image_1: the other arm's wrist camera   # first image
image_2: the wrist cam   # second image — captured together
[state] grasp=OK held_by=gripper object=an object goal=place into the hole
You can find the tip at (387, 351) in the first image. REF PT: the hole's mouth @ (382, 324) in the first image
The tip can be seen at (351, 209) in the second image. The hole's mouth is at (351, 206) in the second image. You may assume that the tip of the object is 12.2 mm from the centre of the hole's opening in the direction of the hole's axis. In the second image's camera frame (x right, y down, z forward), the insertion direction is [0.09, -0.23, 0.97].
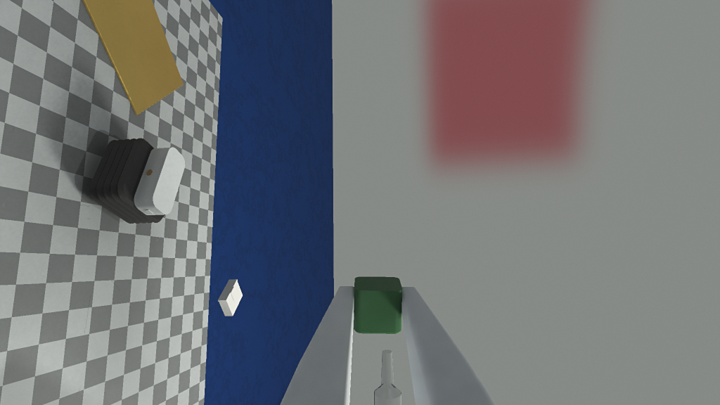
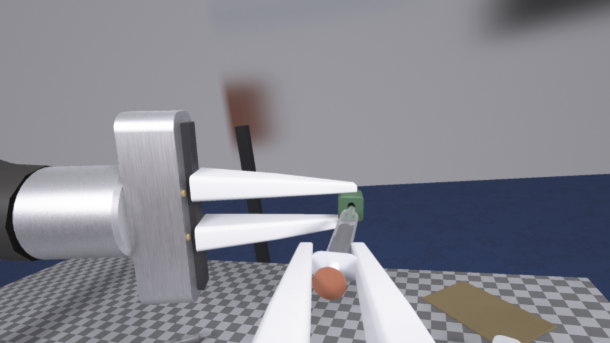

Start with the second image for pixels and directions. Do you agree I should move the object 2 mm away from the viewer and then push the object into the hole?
No. Swing the object's tail end 8 deg to the right and 2 deg away from the viewer, pivoting on its tip. Then make that move, and guide it straight in.
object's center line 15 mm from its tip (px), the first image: (387, 386)
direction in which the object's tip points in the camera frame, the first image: [-0.01, -1.00, 0.04]
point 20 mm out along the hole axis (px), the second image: (352, 215)
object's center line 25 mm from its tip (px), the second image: (347, 221)
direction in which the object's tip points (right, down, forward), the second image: [0.23, -0.20, 0.95]
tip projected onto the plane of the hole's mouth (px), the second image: (350, 203)
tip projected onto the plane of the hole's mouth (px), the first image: (387, 325)
